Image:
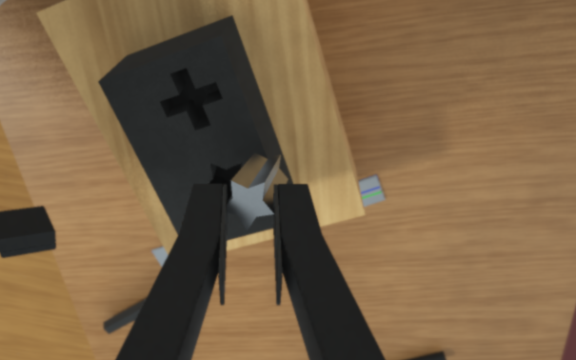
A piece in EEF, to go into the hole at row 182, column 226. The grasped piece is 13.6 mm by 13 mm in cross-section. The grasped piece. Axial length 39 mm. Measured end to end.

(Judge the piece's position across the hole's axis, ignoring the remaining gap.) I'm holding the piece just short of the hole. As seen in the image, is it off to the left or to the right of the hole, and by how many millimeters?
To the right, 12 mm

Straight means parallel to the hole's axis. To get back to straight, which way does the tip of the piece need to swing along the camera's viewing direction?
Toward the camera

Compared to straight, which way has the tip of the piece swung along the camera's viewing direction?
Away from the camera

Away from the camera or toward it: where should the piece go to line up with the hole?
Away from it

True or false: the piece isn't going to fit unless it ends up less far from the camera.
False

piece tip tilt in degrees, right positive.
7

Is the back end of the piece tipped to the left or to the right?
left

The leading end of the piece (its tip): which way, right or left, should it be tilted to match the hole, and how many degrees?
Left, 7°
